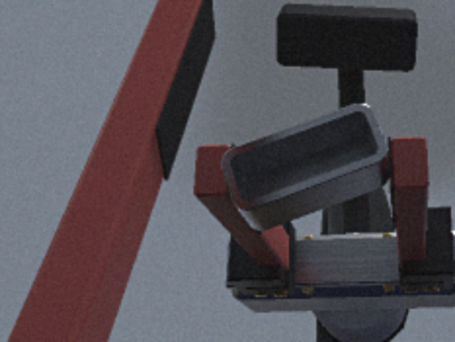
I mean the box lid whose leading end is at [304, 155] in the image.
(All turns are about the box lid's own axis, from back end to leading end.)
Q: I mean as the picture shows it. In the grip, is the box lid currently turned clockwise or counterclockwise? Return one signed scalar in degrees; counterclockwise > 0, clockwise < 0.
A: 19.1

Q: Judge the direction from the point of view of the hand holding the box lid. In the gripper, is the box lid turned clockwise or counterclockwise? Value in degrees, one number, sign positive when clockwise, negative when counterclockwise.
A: 19.1
